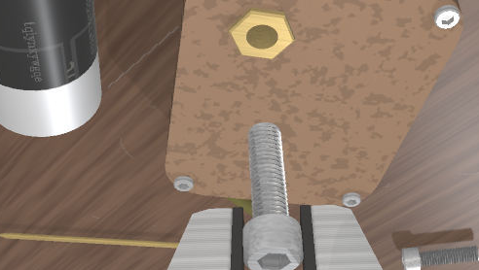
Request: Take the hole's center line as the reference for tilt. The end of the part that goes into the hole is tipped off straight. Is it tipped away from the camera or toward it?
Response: away
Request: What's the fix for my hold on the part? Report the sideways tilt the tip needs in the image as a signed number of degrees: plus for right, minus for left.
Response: 2°
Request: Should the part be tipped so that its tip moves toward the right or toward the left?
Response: Its tip should move toward the right.
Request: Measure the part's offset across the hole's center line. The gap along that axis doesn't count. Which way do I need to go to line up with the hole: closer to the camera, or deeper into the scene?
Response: Deeper into the scene.
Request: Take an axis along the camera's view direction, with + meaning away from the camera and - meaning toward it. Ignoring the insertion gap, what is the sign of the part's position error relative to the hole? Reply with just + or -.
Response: -
